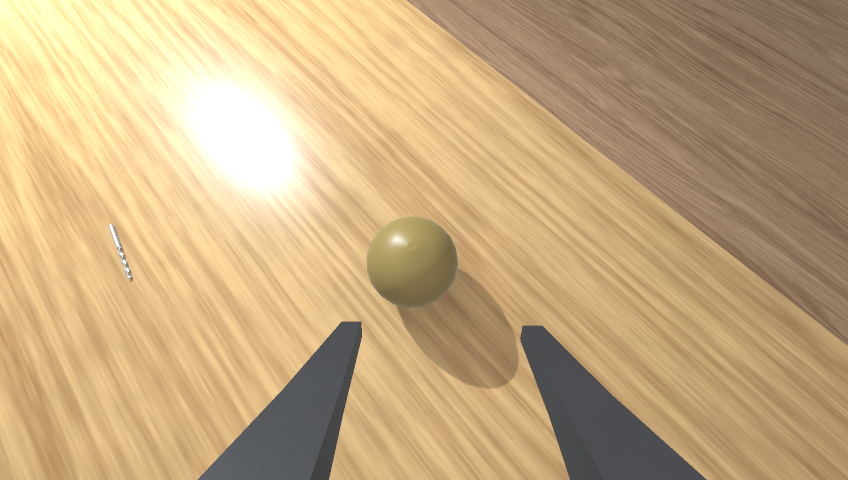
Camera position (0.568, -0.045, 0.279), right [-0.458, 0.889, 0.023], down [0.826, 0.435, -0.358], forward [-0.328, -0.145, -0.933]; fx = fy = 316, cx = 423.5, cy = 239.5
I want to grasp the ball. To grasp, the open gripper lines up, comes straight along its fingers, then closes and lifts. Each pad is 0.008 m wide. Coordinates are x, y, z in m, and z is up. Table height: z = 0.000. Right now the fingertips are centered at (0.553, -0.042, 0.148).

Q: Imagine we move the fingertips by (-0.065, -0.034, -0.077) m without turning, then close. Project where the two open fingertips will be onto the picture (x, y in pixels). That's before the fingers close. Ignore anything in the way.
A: (385, 231) and (475, 234)

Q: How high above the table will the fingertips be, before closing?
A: 0.071 m

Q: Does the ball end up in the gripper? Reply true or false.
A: false

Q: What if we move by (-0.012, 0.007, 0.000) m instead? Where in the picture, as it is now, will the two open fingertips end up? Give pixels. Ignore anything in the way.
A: (391, 309) and (547, 312)

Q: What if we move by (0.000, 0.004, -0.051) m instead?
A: (382, 340) and (498, 342)
